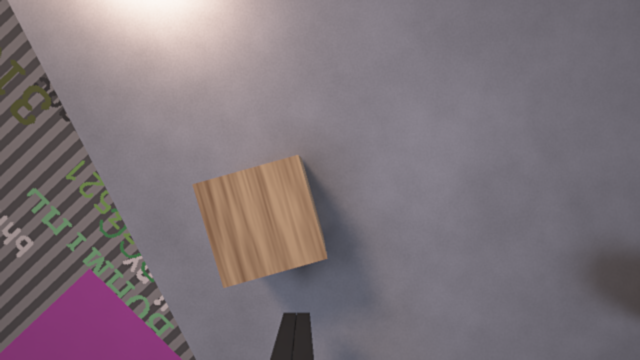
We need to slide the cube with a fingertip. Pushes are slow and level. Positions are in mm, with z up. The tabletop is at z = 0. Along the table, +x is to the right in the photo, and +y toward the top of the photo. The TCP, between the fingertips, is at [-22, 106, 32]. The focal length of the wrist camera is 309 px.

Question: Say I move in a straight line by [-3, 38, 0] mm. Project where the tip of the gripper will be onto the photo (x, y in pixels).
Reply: [289, 234]

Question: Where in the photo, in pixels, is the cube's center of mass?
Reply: [268, 213]

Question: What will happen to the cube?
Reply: It slides, and turns counterclockwise by about 10° (seen from above).
